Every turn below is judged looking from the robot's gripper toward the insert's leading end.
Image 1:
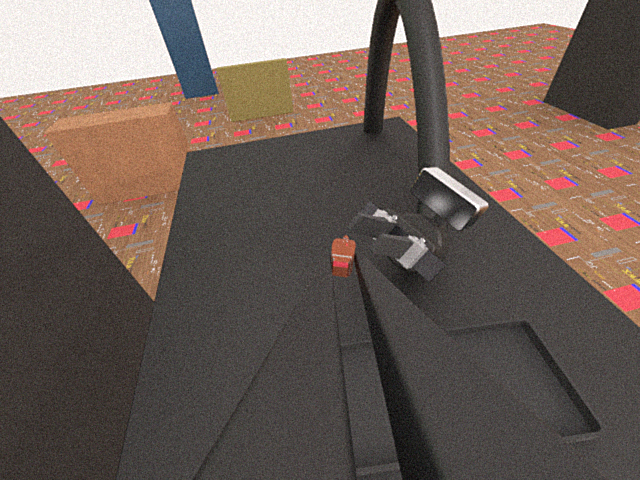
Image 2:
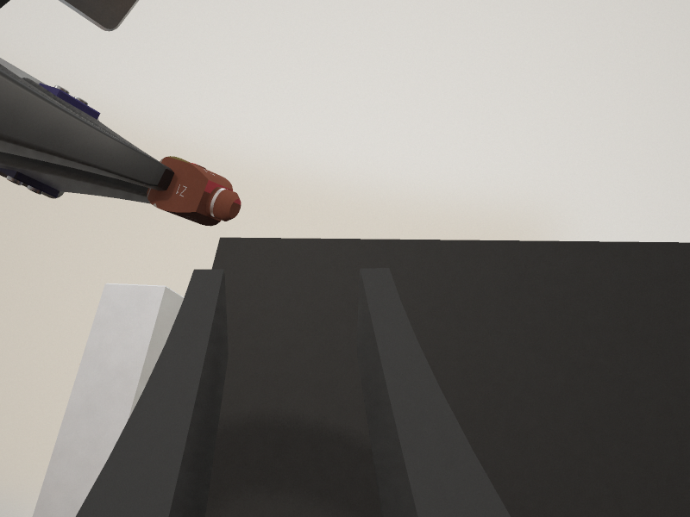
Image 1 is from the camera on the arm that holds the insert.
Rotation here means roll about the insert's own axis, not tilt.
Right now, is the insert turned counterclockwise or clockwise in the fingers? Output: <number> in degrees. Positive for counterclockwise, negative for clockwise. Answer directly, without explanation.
-6
